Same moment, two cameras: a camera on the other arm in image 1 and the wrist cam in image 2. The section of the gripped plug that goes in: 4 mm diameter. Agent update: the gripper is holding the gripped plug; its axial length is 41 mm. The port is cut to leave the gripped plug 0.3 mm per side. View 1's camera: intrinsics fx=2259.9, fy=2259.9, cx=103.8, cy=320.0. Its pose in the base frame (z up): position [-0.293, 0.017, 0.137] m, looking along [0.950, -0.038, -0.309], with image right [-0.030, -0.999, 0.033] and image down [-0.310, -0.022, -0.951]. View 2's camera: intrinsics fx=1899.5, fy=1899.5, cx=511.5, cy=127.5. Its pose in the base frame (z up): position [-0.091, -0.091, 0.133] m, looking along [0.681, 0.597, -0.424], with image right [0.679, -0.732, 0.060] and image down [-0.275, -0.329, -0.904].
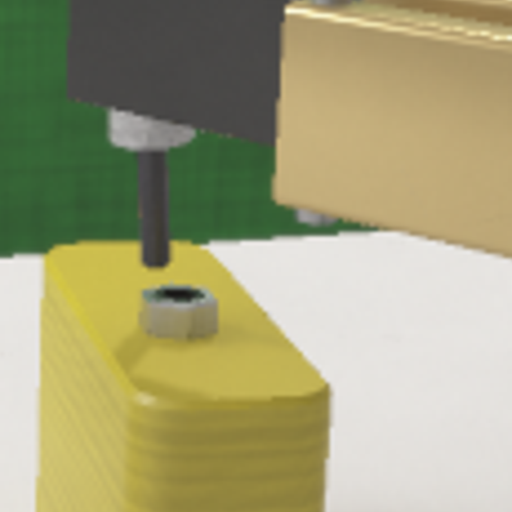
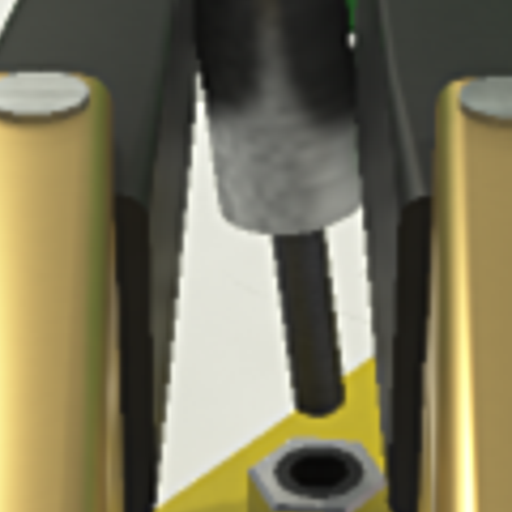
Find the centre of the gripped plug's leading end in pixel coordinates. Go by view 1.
[156, 266]

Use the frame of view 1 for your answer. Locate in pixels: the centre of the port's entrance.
[179, 294]

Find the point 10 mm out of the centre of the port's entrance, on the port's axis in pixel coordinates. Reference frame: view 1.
[182, 220]

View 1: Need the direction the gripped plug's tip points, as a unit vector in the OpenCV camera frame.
[0.04, 0.92, 0.40]

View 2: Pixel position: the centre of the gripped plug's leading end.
[320, 407]

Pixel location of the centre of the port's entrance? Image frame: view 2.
[319, 471]

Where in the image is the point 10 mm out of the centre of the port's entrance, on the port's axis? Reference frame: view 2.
[321, 357]

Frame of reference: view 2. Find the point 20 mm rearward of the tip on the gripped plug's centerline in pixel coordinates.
[290, 173]

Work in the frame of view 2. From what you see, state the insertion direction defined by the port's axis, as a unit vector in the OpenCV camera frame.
[-0.06, 0.90, 0.42]

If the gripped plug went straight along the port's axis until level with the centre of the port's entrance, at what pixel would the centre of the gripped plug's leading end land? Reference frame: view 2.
[320, 440]

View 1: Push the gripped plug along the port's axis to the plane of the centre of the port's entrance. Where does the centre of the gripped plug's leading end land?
[155, 287]

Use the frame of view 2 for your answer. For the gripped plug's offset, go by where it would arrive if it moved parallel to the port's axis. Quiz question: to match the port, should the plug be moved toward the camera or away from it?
Toward it

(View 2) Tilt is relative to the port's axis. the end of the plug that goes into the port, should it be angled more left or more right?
left
